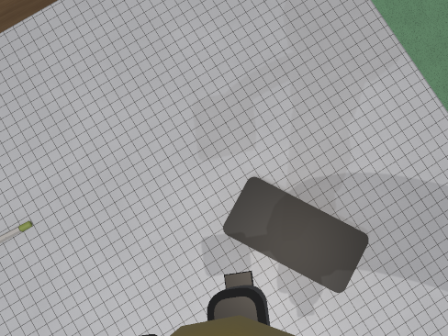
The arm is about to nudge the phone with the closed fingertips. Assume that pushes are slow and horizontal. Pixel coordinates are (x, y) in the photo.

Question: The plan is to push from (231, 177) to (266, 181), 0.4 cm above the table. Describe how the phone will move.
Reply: It slides, and turns clockwise by about 10° (seen from above).
